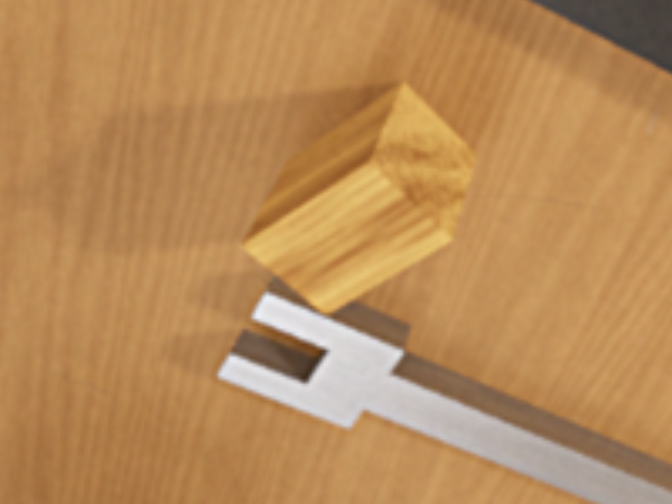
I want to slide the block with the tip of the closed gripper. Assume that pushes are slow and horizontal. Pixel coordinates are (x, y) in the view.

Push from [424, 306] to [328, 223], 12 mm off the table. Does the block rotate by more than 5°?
Yes
